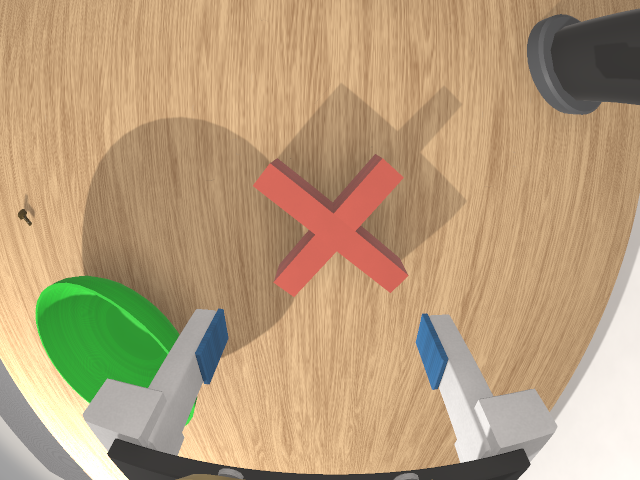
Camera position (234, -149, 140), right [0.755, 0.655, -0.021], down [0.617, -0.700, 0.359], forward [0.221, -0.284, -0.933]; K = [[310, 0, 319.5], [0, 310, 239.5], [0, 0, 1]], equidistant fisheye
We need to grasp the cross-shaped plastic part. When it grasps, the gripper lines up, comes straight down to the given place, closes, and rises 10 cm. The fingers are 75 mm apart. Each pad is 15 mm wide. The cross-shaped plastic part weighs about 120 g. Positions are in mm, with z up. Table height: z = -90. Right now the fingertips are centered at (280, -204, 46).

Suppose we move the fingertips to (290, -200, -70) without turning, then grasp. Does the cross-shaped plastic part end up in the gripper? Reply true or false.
true
